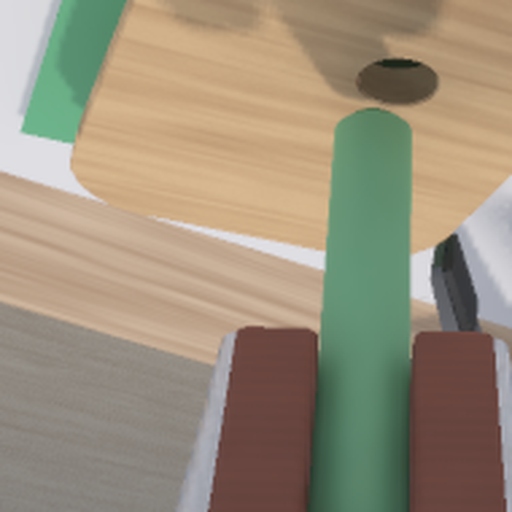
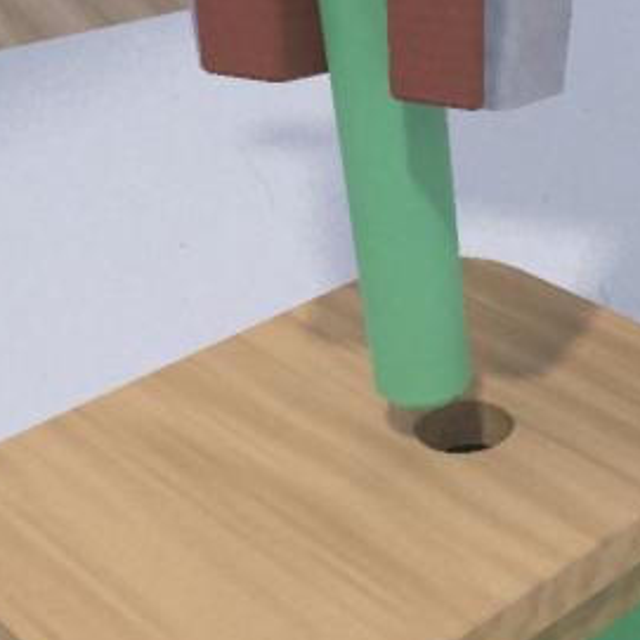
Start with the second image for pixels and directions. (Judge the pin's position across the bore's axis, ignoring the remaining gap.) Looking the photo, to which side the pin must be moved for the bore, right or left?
Right
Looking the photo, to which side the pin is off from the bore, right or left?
Left
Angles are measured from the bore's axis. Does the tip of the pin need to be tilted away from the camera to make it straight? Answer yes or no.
yes
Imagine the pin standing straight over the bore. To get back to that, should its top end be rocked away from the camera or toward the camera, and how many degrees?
Toward the camera, 1.7 degrees.
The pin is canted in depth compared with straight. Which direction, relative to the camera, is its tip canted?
Toward the camera
